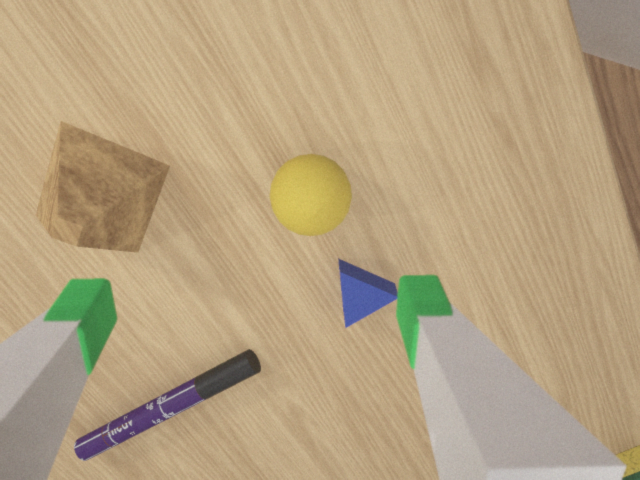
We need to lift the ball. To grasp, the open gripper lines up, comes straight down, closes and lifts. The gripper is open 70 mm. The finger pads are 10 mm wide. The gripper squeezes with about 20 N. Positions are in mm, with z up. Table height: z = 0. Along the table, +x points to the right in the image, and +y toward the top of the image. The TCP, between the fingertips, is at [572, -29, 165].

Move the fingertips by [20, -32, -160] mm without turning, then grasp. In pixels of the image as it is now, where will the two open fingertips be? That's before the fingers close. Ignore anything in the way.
[251, 183] and [381, 182]

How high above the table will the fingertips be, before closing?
5 mm

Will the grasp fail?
No.
